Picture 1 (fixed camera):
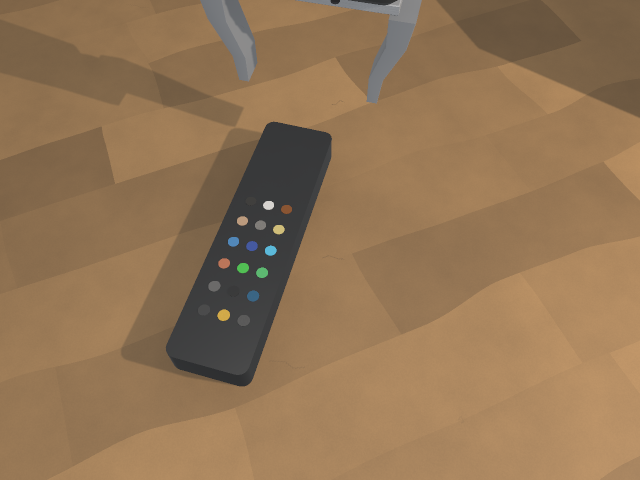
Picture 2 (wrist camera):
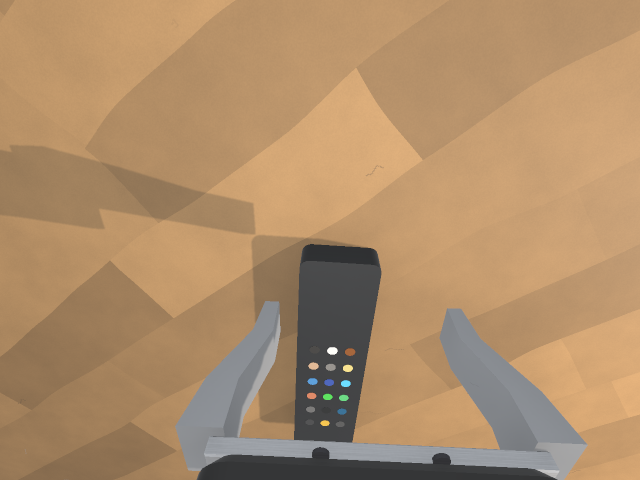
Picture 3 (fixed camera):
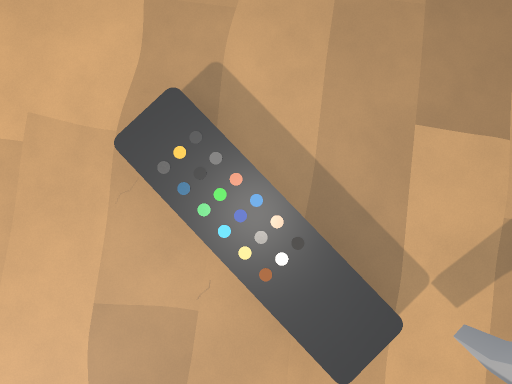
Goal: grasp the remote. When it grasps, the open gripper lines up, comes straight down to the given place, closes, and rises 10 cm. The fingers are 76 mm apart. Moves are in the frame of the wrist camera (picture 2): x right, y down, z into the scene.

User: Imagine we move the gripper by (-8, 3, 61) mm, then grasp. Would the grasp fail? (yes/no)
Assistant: no

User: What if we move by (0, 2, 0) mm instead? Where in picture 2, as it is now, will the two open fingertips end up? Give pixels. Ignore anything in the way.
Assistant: (279, 321) and (443, 328)

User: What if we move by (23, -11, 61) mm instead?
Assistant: (327, 278) and (446, 282)

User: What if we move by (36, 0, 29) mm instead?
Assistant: (350, 305) and (489, 310)

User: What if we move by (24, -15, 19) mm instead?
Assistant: (329, 279) and (475, 284)
